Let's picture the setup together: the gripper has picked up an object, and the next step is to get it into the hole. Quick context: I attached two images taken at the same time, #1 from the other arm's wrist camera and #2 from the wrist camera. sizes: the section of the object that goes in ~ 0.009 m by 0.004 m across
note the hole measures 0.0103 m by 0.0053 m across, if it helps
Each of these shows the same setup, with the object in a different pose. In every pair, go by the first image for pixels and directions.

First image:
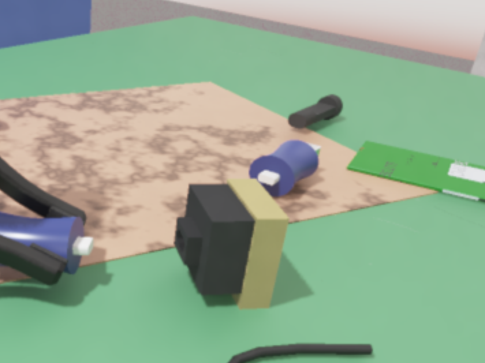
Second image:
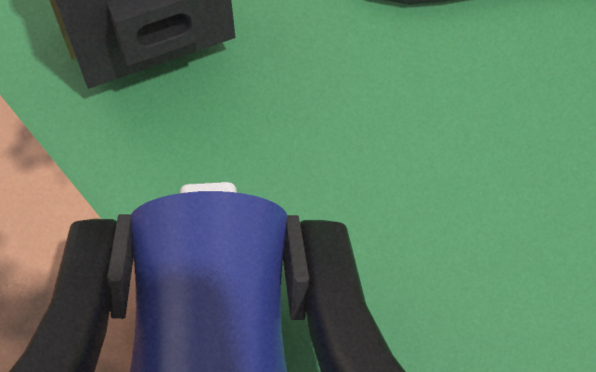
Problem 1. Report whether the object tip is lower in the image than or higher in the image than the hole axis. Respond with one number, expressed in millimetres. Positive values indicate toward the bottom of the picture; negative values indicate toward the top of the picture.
+1.3
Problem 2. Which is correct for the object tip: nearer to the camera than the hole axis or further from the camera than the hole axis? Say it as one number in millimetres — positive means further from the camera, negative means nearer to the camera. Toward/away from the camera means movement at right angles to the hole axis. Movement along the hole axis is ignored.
+5.2
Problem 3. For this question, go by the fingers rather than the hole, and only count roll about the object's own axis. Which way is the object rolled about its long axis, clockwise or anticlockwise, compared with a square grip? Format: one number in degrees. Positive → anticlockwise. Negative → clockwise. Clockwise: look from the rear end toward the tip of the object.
+7
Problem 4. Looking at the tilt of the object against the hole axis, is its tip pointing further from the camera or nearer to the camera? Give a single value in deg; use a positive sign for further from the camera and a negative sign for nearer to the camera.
-21

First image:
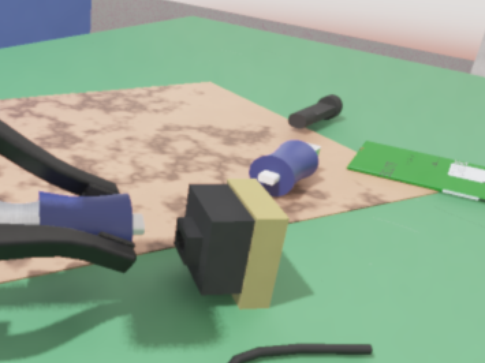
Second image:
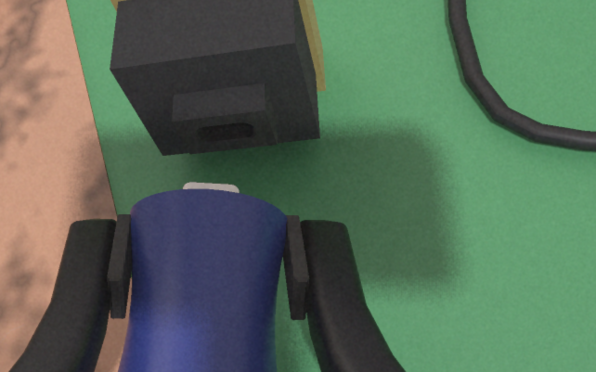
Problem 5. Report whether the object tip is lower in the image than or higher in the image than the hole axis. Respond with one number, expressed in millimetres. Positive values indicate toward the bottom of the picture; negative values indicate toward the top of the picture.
-6.4
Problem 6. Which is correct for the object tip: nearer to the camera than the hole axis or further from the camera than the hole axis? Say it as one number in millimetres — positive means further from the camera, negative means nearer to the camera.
-2.8
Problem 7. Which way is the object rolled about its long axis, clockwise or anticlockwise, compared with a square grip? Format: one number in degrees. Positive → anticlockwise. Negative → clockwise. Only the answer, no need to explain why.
0
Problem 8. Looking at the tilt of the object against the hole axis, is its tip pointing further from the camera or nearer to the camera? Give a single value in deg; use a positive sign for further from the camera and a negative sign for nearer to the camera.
-1

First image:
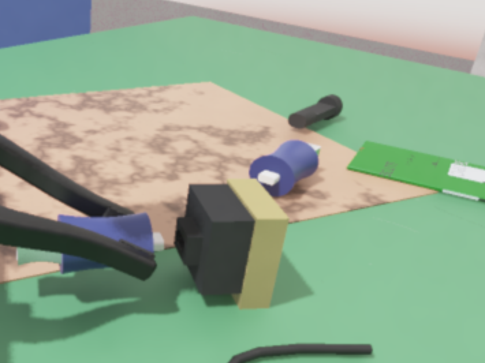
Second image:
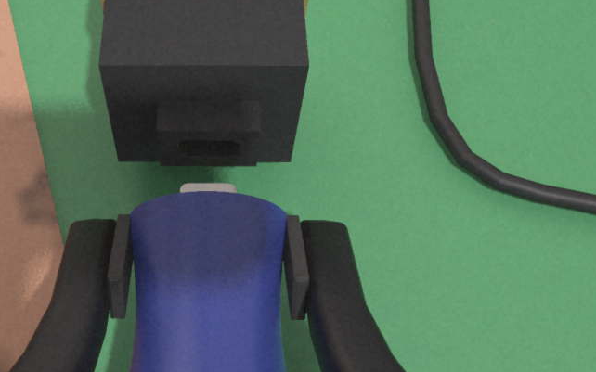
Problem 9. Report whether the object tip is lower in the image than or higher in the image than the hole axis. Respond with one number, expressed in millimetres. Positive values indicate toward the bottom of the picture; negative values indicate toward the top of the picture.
0.0
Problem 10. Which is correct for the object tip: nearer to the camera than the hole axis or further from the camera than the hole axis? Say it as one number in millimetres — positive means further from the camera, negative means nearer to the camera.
0.0
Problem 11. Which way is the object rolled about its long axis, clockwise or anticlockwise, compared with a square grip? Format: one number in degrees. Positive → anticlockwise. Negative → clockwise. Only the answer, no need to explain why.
0
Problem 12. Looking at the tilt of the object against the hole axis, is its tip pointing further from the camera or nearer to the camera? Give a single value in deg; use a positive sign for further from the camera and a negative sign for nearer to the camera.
0

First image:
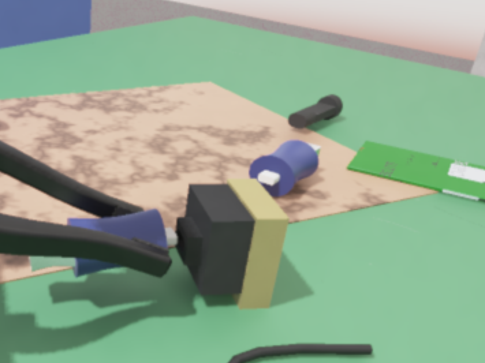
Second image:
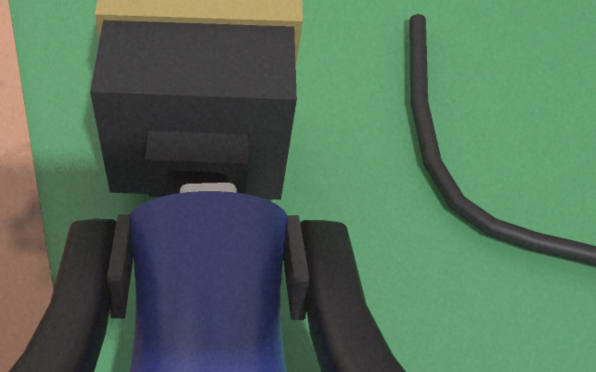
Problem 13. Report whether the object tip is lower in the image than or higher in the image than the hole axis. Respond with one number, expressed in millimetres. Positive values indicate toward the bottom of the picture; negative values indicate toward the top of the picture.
-2.0
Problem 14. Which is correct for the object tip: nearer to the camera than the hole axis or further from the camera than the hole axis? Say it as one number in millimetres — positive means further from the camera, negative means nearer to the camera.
-3.4
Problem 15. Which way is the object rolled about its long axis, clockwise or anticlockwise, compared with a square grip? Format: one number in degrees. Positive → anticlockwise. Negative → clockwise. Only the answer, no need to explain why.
+4
